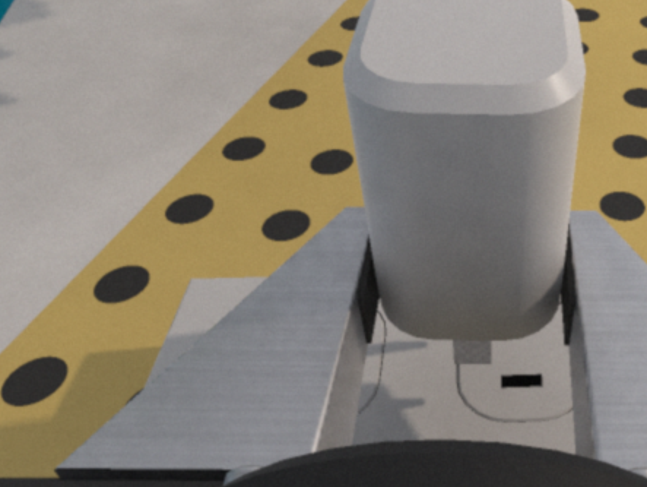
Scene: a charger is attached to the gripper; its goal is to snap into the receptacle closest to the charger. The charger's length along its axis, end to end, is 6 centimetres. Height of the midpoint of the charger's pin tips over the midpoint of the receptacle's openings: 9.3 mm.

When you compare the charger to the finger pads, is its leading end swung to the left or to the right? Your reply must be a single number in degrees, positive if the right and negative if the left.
0
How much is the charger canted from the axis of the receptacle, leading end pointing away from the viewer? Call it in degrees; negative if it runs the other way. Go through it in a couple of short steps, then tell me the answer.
Leading end at x=474, y=331
50 mm back along its center line: x=468, y=92
If it were straight, that would be at x=460, y=84
The difference has a component of 7.7 px toward the viewer
At about 4.08 px/mm, that's 7.7 / 4.08 = 1.9 mm
Its tail end leans asin(1.9 / 50) = 2° that way, so its leading end points away from the viewer
Answer: 2
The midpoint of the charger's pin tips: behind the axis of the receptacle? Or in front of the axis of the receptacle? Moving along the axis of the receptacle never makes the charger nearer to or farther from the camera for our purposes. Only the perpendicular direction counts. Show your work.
Leading end at x=474, y=331, receptacle at x=520, y=352
Gap along the axis ≈ 9.3 mm
Pushed straight in, it lands at x=476, y=363
Its miss has a component of 9.4 px toward the viewer
Scale that way ≈ 4.34 px/mm
Offset = 9.4 / 4.34 = 2.2 mm
Answer: In front
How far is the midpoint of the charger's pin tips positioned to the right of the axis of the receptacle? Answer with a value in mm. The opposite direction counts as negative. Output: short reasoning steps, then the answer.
Leading end at x=474, y=331, receptacle at x=520, y=352
Gap along the axis ≈ 9.3 mm
Pushed straight in, it lands at x=476, y=363
Its miss has a component of 44.3 px to the left
Scale that way ≈ 5.32 px/mm
Offset = 44.3 / 5.32 = 8.3 mm
Answer: -8.3
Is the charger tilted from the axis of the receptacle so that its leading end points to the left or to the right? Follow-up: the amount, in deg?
Left, 1°
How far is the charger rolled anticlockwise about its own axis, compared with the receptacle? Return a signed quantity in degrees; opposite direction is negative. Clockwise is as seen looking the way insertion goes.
-2
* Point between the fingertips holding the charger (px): x=472, y=229
